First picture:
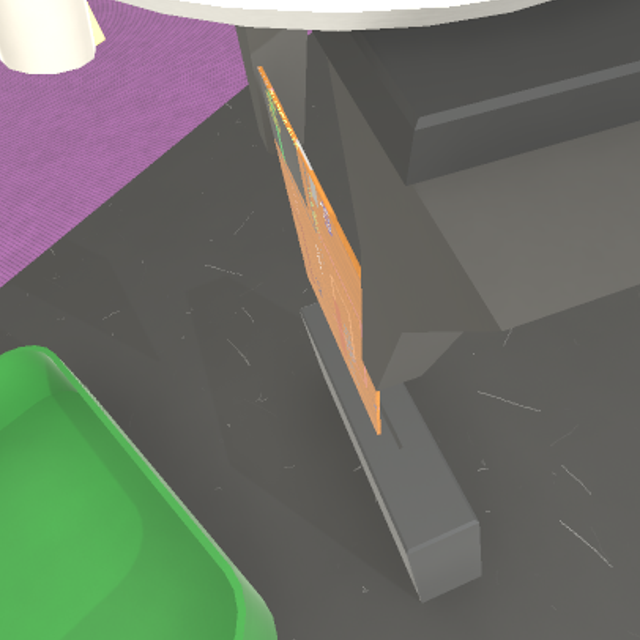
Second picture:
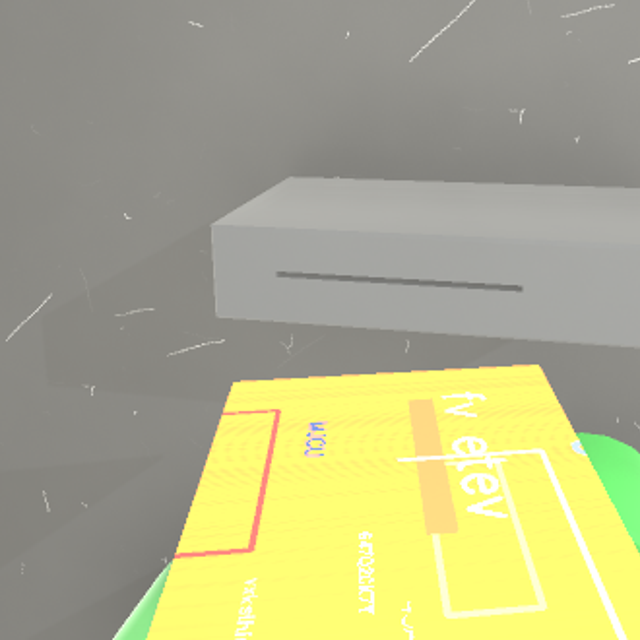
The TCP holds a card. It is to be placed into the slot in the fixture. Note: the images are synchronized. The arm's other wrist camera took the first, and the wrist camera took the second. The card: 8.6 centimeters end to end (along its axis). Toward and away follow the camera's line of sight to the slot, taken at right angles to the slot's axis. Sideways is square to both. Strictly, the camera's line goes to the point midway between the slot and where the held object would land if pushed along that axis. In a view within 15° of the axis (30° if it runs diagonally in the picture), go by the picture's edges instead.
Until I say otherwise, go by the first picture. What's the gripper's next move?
Swing the card's back end 3° left and 16° away from the camera, pivoting on its tip. Shift the card 5.2 mm right and 6.5 mm away from the camera. Then slide it straight in.

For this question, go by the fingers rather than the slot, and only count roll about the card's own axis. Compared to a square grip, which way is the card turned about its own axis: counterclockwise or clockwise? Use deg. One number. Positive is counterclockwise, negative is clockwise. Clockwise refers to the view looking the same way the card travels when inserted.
+1

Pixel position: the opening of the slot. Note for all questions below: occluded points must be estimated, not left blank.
(368, 381)

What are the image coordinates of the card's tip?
(341, 350)

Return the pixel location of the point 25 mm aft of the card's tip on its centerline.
(335, 316)

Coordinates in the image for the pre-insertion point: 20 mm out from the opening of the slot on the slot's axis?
(358, 346)

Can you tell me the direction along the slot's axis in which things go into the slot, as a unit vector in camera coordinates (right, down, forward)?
[0.20, 0.65, 0.73]

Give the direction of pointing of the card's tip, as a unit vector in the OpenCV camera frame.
[0.08, 0.44, 0.89]

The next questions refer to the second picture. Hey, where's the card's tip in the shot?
(388, 375)

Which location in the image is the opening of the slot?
(395, 281)

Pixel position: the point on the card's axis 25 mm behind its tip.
(396, 456)

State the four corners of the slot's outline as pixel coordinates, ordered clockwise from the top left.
(280, 271), (517, 285), (517, 291), (280, 277)

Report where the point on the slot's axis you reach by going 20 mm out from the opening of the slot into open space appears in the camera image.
(370, 319)

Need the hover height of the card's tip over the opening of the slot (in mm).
29.1

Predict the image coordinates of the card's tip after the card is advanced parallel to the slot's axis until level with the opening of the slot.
(421, 309)

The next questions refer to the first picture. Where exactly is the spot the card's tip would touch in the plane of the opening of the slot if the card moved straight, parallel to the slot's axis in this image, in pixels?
(357, 401)
